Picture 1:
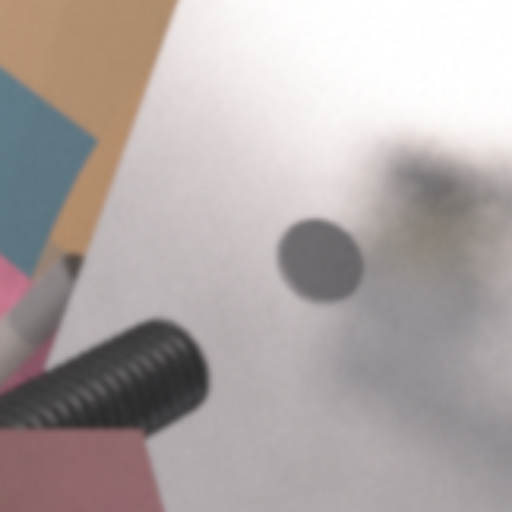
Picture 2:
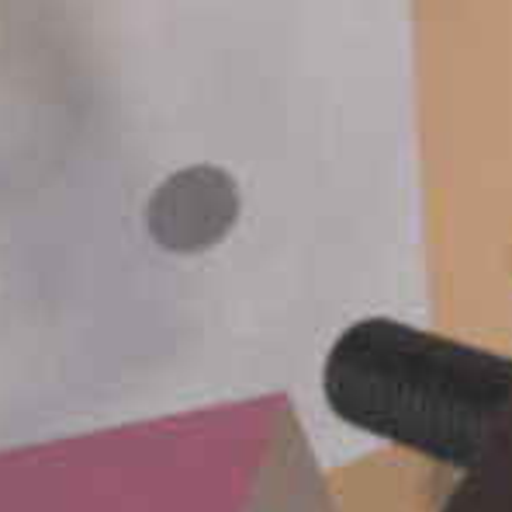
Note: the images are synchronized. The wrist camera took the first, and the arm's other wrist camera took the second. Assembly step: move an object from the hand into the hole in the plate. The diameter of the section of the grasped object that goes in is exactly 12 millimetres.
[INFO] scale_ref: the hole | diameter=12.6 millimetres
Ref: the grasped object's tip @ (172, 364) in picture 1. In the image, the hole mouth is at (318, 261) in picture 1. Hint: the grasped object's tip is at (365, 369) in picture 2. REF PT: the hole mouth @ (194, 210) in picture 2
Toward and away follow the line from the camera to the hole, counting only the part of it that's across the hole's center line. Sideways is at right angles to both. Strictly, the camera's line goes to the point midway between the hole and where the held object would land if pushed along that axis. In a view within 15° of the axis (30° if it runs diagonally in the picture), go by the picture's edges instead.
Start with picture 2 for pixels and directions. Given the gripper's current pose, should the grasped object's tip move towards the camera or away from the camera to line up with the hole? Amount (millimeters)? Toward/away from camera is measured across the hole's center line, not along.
Away, 0.1 mm
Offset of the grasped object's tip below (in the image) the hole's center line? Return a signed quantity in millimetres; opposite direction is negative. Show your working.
Tip at (365, 369), hole at (194, 210)
Gap along the axis ≈ 45.5 mm
Pushed straight in, it lands at (192, 211)
Its miss has a component of 2.1 px down in the image
Scale that way ≈ 8.1 px/mm
Offset = 2.1 / 8.1 = 0.3 mm
=> 0.3
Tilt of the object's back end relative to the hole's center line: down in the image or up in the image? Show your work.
Tip at (365, 369)
10 mm back along its center line: (425, 391)
If it were straight, that would be at (412, 413)
The difference has a component of 24.3 px up in the image
At about 10.08 px/mm, that's 24.3 / 10.08 = 2.4 mm
Its back end leans asin(2.4 / 10) = 14° that way, so its tip points down in the image
=> Up
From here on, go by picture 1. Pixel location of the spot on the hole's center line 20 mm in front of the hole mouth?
(260, 301)
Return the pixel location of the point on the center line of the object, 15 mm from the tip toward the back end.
(82, 412)
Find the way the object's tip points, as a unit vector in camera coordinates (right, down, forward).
[0.76, -0.27, 0.59]
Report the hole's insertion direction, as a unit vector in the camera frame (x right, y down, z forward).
[0.61, -0.20, 0.77]
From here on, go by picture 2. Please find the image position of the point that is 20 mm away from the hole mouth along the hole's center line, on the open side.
(262, 273)
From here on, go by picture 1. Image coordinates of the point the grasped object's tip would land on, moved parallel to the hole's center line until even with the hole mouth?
(320, 262)
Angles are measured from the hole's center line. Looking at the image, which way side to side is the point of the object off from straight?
Right
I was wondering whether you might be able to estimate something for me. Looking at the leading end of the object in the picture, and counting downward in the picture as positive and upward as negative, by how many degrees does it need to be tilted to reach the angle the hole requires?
+6°
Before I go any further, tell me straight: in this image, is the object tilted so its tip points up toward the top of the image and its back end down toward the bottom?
Yes
